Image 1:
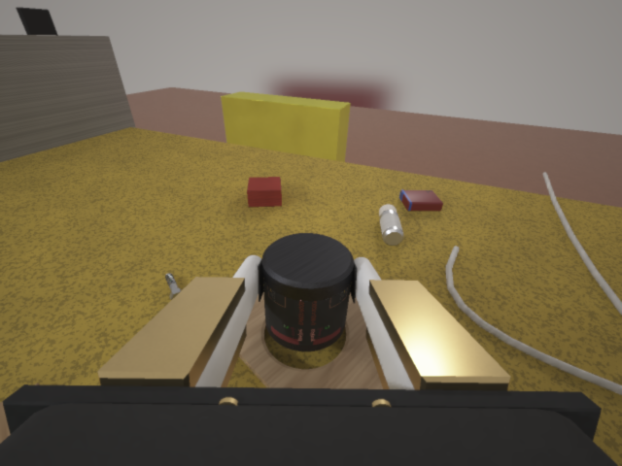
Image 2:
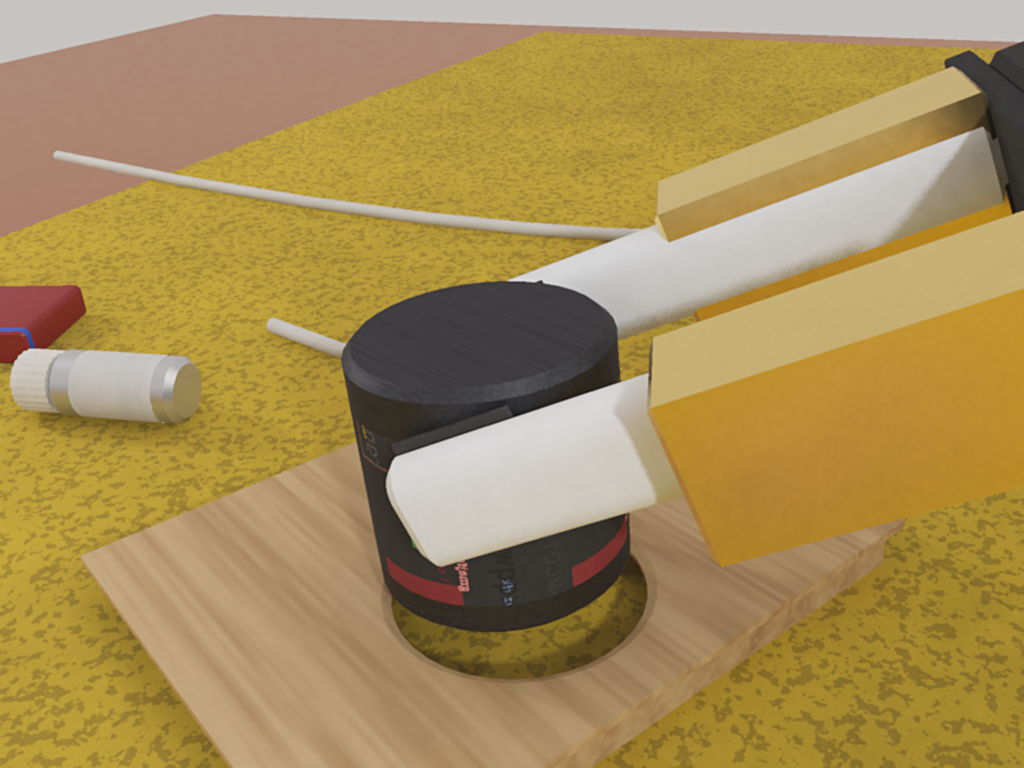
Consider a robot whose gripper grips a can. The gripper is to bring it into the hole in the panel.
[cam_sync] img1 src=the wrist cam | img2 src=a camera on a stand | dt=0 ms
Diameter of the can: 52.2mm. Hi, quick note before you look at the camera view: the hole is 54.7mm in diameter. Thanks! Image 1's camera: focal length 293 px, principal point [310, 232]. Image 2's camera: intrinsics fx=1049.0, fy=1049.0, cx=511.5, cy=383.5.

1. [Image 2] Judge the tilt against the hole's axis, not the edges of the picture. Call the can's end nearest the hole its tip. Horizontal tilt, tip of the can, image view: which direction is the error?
Right

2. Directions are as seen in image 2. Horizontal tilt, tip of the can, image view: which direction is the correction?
Left

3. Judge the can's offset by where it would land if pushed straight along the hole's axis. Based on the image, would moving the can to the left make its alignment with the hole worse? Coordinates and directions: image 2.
Yes

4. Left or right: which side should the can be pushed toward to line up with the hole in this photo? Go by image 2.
right

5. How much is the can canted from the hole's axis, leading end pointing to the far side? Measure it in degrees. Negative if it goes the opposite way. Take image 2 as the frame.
-1
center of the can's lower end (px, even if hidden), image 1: [305, 319]
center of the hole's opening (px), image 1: [305, 329]
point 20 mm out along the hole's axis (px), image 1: [306, 309]
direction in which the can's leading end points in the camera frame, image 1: [-0.04, 0.86, 0.52]
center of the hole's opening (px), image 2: [518, 584]
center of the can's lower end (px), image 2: [506, 556]
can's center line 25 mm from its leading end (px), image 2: [493, 454]
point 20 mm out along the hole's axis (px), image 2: [513, 506]
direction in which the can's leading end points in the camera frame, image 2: [0.10, 0.89, 0.45]
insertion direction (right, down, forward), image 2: [0.05, 0.88, 0.47]
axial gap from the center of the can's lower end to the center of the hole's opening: 7 mm
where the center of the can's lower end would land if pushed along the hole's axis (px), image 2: [508, 584]
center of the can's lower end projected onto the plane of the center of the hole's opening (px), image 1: [305, 327]
